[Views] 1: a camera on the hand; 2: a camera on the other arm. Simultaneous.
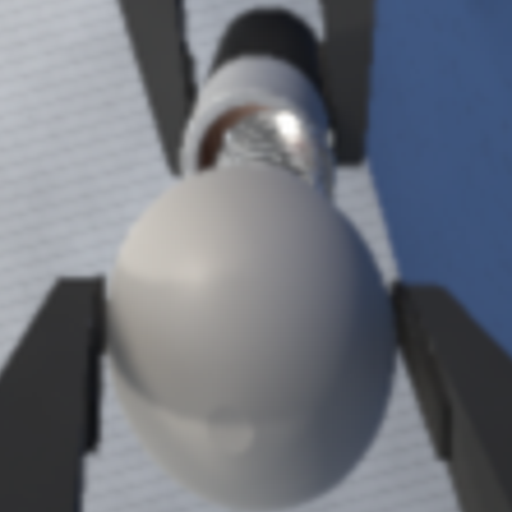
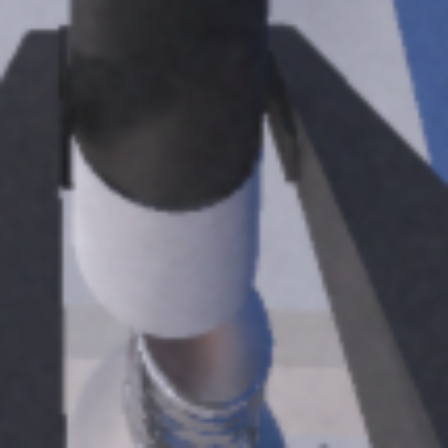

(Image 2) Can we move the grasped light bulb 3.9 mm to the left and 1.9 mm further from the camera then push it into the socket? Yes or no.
No. Swing the grasped light bulb's back end 5° to the right and 5° nearer to the camera, pivoting on its leading end. Then make that move, and push it straight in.
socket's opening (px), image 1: (254, 166)
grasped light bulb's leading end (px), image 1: (277, 166)
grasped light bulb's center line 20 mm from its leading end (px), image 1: (260, 262)
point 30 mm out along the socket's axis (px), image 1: (236, 279)
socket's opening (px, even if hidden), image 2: (165, 236)
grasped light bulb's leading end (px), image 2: (203, 320)
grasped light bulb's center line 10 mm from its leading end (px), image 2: (193, 381)
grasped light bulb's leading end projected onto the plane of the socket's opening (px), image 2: (205, 261)
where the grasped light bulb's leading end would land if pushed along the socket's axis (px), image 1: (280, 143)
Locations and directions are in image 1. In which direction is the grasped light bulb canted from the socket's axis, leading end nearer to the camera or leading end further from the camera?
nearer
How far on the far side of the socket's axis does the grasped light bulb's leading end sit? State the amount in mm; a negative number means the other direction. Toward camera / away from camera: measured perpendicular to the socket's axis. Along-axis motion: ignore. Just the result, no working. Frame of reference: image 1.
-3.4
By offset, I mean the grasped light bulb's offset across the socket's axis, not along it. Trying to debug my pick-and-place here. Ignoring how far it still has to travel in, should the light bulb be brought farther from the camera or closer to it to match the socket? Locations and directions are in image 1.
Farther
